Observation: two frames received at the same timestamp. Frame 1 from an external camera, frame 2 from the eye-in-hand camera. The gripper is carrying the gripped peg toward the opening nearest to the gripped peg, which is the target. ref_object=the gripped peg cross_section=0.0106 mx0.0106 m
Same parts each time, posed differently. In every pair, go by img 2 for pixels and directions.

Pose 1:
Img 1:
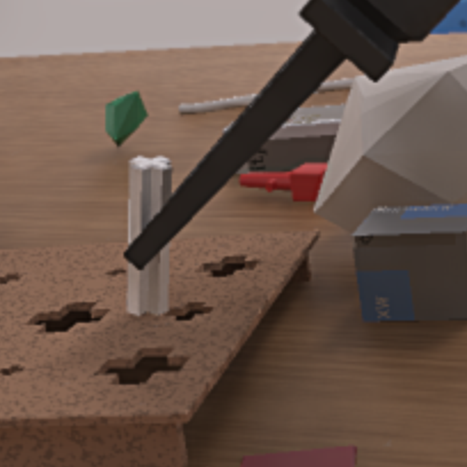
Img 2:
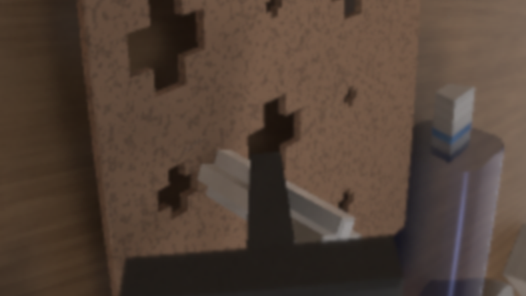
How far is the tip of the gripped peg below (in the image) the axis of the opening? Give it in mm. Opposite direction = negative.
-7

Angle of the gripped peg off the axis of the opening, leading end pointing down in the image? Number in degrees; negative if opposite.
-7
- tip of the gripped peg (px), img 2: [216, 171]
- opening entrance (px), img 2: [178, 190]
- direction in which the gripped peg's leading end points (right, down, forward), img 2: [-0.60, -0.32, 0.73]
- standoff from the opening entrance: 1 mm

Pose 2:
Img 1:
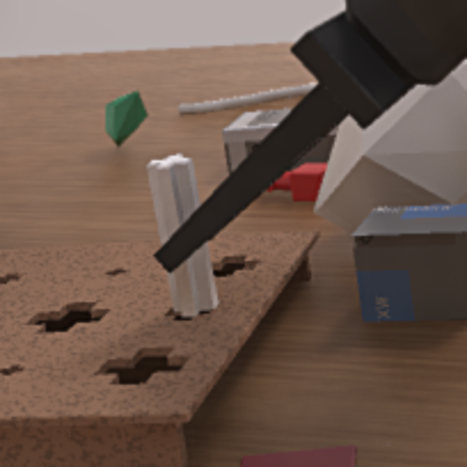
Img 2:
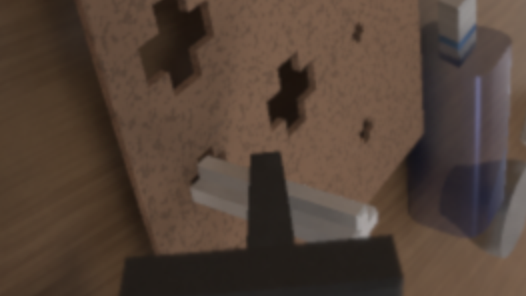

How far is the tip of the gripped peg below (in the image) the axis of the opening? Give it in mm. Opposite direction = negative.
2

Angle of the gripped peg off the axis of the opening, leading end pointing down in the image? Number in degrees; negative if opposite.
1
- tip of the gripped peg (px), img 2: [204, 179]
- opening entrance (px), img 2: [209, 173]
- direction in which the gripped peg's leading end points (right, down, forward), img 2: [-0.80, -0.23, 0.56]
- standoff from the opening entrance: 0 mm
